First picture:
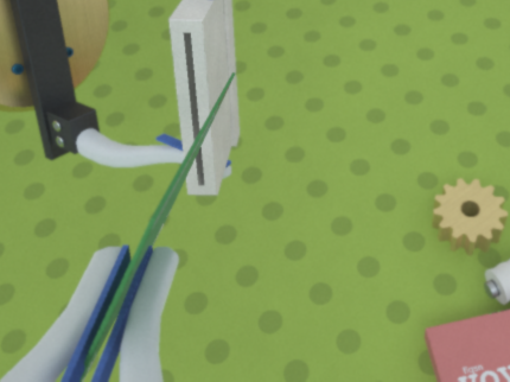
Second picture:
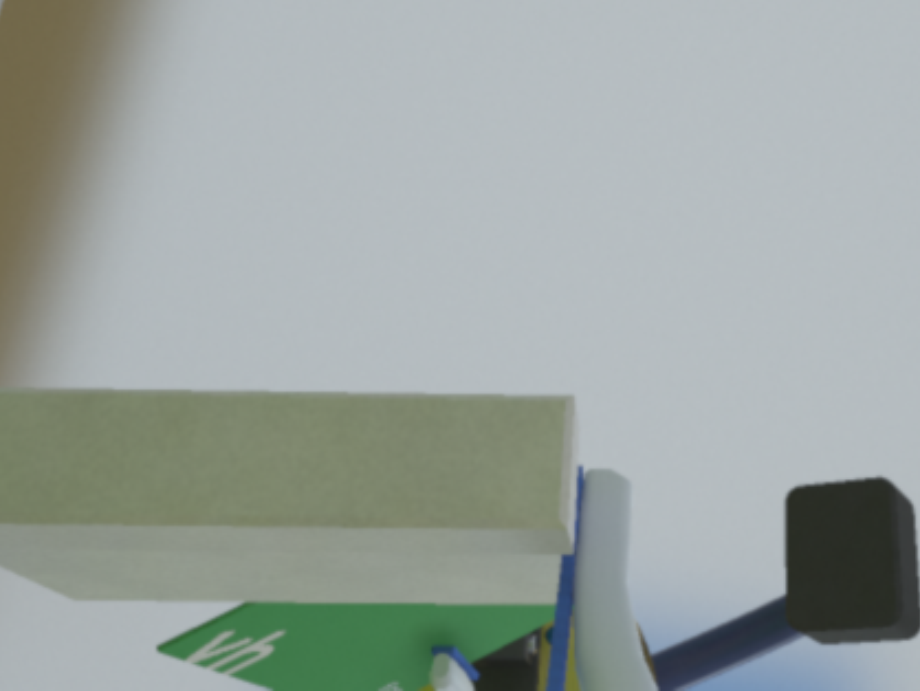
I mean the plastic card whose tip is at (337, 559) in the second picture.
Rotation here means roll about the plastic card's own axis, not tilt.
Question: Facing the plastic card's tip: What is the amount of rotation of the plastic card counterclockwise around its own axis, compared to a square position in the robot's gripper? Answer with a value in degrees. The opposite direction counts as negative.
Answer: 26
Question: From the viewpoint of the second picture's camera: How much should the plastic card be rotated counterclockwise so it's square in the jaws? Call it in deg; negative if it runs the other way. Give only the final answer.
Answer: -26
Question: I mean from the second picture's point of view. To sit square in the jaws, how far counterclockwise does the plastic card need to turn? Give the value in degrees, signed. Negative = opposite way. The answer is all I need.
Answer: -26
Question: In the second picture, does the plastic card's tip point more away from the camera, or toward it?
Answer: Toward
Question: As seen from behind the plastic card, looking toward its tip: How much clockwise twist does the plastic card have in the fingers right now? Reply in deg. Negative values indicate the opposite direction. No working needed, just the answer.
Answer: 26
